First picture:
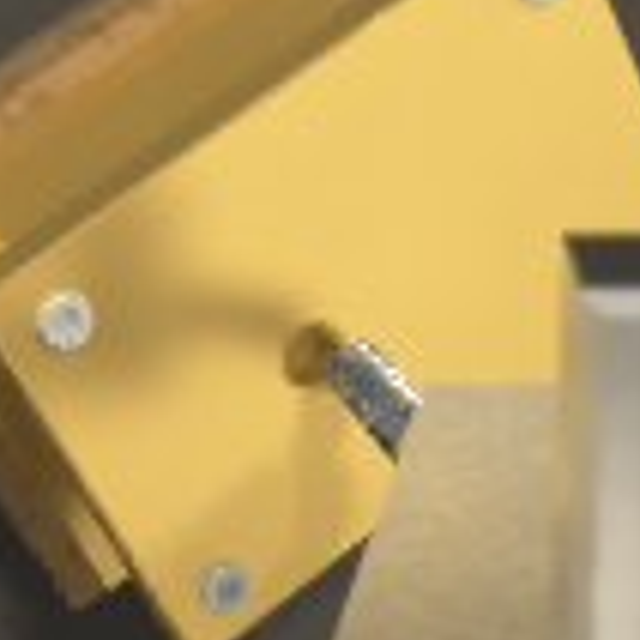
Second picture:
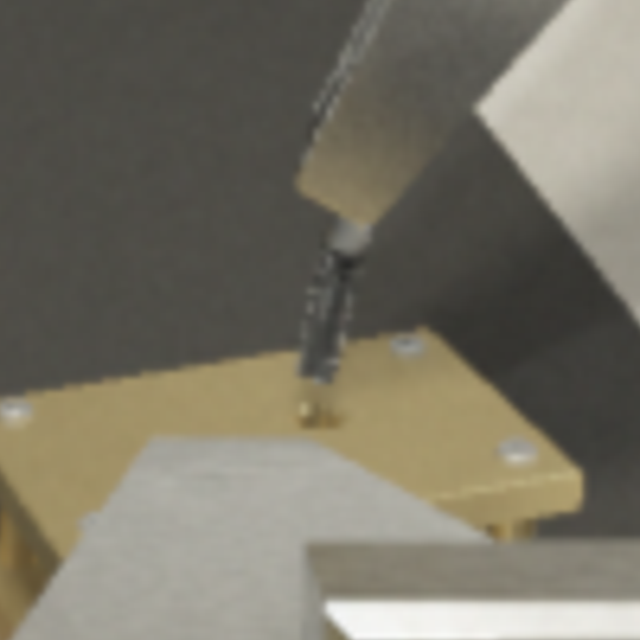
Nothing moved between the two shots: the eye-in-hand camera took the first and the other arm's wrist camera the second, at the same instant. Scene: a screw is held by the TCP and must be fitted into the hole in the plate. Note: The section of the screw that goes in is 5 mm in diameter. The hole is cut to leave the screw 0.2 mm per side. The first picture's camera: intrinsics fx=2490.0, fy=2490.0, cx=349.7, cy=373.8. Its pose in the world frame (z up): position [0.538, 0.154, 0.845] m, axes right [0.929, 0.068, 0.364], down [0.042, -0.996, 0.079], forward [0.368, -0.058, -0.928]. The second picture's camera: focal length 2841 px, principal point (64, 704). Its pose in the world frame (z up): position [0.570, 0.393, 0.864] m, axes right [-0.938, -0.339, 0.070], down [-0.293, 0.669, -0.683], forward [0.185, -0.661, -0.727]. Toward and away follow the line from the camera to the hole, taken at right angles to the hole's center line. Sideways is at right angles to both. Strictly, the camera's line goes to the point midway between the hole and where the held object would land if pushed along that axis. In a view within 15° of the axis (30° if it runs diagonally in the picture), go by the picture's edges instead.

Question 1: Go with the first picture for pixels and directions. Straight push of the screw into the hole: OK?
No. Tilt the screw's tail end 10° toward the top of the picture and 4° away from the viewer, pivoting on its tip. Shift the screw 1.1 mm toward the bottom of the picture. Then push it straight in.
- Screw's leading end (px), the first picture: (354, 366)
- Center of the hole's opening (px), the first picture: (315, 358)
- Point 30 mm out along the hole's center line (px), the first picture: (507, 473)
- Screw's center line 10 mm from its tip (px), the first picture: (396, 418)
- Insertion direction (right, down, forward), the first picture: [-0.49, -0.29, 0.82]
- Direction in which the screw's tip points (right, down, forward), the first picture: [-0.34, -0.41, 0.85]
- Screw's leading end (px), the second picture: (314, 377)
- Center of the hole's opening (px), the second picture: (319, 417)
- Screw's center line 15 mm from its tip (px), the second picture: (341, 253)
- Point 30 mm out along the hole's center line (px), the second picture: (328, 172)
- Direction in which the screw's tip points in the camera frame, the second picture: [-0.16, 0.87, 0.46]
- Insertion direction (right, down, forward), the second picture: [0.02, 0.85, 0.53]
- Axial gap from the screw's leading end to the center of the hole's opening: 5.5 mm
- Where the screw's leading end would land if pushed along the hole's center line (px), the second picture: (313, 420)
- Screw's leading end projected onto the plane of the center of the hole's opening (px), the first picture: (322, 348)
